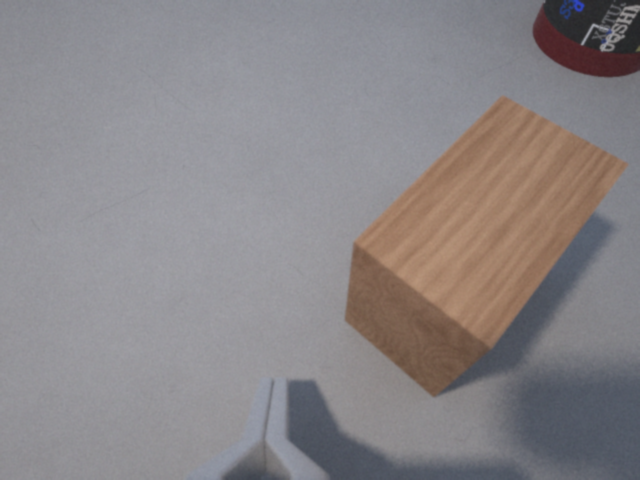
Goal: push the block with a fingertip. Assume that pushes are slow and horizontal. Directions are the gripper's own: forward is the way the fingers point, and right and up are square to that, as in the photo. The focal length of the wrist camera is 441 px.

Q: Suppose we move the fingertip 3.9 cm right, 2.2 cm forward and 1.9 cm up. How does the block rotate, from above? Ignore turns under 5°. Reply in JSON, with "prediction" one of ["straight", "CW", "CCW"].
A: {"prediction": "straight"}
